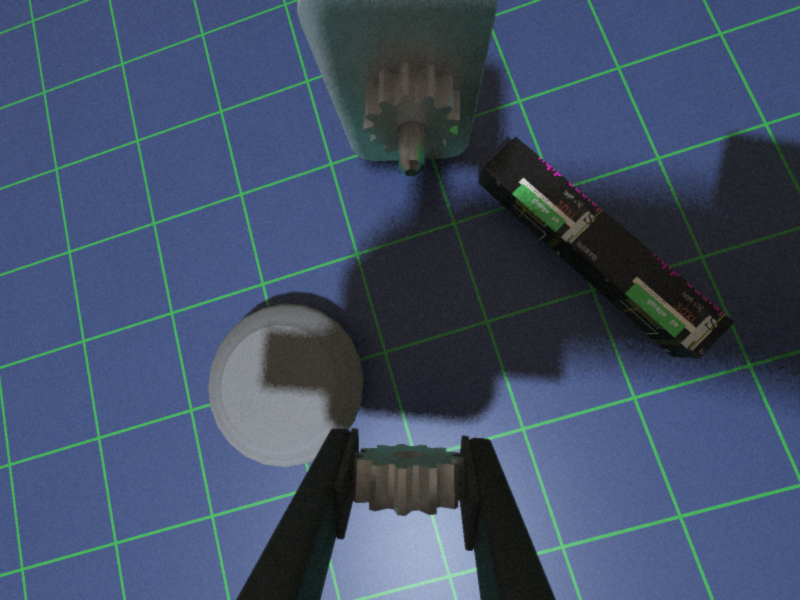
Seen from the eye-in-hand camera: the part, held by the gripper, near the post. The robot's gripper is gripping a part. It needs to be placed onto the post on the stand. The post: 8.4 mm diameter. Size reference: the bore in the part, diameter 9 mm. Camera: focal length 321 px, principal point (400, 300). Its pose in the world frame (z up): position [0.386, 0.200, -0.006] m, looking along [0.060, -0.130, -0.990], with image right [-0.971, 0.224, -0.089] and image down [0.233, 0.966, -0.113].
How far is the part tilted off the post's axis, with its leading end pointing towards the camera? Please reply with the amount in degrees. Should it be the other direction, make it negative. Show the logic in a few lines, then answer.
Leading end at (408, 454)
10 mm back along its center line: (407, 494)
If it were straight, that would be at (408, 492)
The difference has a component of 2.4 px nearer to the camera
At about 1.77 px/mm, that's 2.4 / 1.77 = 1.4 mm
Its rear end leans asin(1.4 / 10) = 8° that way, so its leading end points further from the camera
Final answer: -8
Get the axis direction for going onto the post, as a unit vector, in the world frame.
[-0.23, -0.97, 0.00]
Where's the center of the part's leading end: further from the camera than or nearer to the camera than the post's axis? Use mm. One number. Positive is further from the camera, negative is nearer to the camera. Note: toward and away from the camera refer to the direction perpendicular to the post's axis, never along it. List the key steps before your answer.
Leading end at (408, 454), post at (411, 173)
Gap along the axis ≈ 84.2 mm
Pushed straight on, it lands at (409, 168)
Its miss has a component of 4.3 px nearer to the camera
Scale that way ≈ 1.64 px/mm
Offset = 4.3 / 1.64 = 2.6 mm
Final answer: -2.6
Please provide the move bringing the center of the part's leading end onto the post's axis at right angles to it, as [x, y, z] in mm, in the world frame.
[-0.5, 0.1, -2.7]
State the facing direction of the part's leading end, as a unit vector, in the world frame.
[-0.23, -0.96, -0.13]
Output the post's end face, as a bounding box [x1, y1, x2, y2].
[404, 169, 418, 176]
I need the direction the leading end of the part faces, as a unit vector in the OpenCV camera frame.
[0.02, -0.97, 0.24]
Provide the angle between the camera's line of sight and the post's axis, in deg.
62
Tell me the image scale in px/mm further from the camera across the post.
1.6
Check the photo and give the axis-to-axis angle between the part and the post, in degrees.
8
